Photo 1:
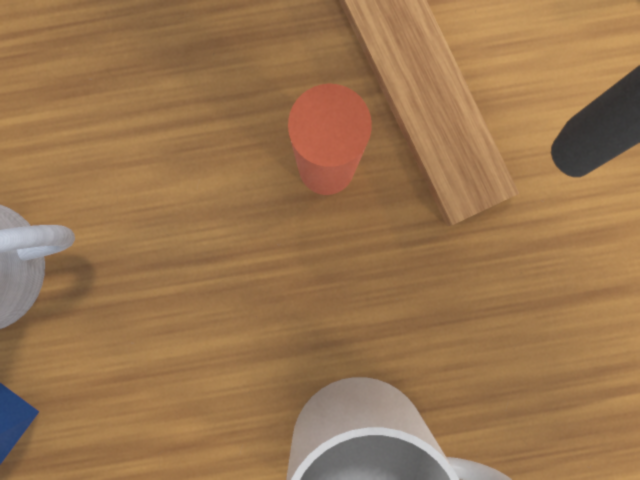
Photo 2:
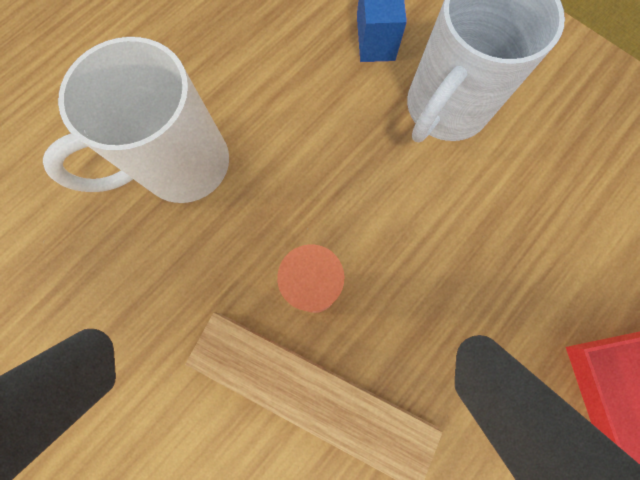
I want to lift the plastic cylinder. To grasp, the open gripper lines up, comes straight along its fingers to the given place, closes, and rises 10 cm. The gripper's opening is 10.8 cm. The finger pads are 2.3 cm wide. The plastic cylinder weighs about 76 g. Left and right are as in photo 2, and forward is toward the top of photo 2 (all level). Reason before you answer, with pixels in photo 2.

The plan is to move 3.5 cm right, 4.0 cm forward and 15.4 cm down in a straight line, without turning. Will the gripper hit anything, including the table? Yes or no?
Path of the gripper's tip: [284, 364] to [351, 283]
Height above the table: 15.3 cm to -0.2 cm
After 15.9 cm, a finger hits the table at [272, 295].
Answer: Yes
